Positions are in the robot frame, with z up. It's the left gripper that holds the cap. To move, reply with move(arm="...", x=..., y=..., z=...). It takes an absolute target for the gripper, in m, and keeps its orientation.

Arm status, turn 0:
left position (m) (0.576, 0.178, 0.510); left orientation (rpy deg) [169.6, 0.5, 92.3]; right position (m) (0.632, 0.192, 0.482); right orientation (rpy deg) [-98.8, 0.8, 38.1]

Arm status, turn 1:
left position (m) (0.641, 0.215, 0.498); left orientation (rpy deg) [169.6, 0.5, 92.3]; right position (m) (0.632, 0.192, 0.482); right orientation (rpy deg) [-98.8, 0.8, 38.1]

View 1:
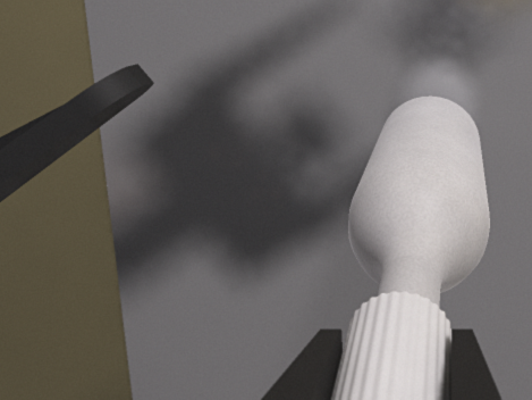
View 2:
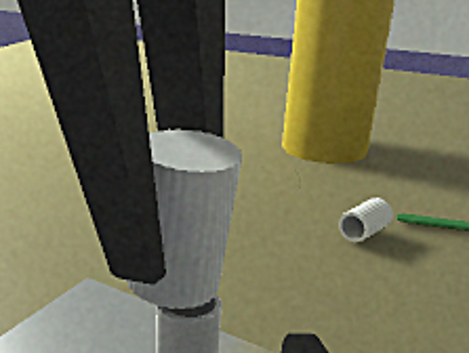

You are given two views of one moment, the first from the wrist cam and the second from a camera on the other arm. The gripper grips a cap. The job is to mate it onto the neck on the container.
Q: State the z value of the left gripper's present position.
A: 0.498 m
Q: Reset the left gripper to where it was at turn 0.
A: move(arm="left", x=0.576, y=0.178, z=0.510)
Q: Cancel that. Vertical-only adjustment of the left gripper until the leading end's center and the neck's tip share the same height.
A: move(arm="left", x=0.641, y=0.215, z=0.494)
